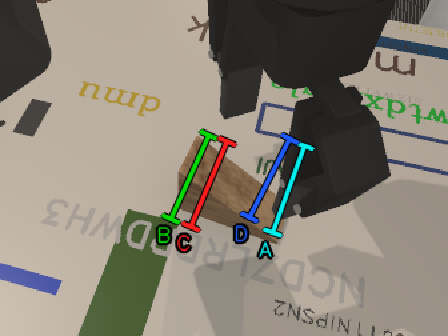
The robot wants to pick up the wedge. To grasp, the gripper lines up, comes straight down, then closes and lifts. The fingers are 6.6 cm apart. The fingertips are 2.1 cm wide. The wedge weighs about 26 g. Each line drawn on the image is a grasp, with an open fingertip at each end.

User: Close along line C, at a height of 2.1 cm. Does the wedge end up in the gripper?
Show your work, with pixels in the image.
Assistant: Open fingertips: (190, 226) and (227, 141)
Way in: clear.
The fingers overlap it by 2.0 cm from their tips.
Width at the pads: 2.8 cm
Once gripped, the pads press on it head-on.
Weight: about 26 g
Center of mass: (221, 191), 0.9 cm horizontally from the middle of where it's gripped
The pads can hold that.
Answer: Yes
